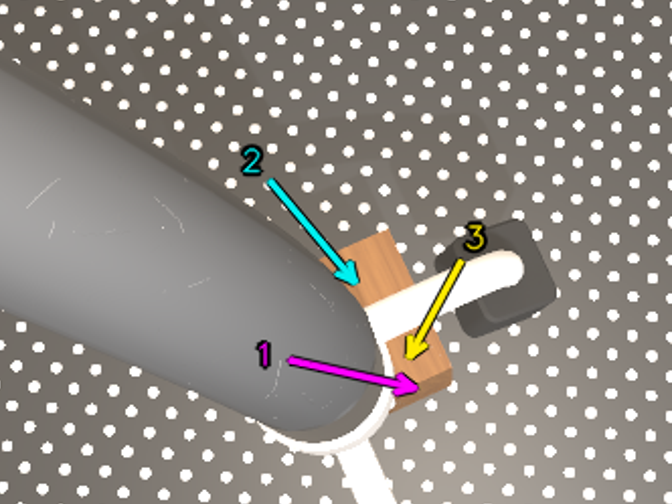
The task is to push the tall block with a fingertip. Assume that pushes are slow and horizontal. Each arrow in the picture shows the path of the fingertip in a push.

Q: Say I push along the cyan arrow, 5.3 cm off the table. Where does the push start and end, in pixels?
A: From (271, 181) to (354, 281)

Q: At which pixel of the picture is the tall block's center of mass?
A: (387, 326)

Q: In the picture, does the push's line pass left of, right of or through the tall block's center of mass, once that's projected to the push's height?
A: Through it

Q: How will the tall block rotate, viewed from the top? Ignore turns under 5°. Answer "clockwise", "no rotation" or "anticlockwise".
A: no rotation
